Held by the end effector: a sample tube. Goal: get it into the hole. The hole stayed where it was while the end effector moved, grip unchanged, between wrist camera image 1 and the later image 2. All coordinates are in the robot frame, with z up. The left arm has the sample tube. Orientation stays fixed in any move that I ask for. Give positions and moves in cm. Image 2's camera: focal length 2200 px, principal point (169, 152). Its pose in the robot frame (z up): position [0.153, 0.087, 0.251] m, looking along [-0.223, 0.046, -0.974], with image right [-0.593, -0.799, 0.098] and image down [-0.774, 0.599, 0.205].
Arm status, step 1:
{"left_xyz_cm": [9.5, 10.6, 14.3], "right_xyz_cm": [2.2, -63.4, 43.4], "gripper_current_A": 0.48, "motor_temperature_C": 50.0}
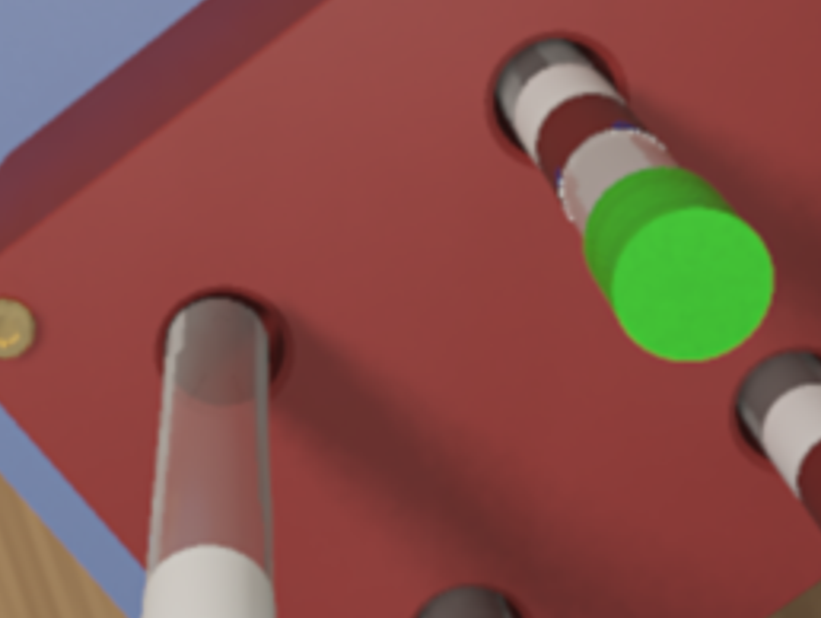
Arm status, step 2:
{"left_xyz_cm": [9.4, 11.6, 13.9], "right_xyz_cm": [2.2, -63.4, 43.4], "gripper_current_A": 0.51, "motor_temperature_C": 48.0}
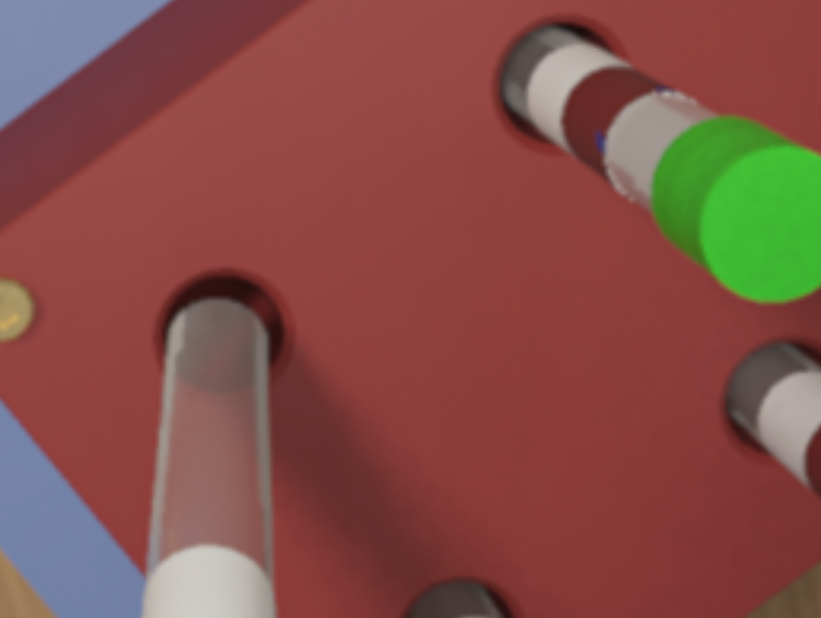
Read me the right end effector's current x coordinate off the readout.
2.2
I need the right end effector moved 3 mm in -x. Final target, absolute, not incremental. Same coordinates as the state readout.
[1.9, -63.4, 43.4]
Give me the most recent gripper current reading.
0.51 A
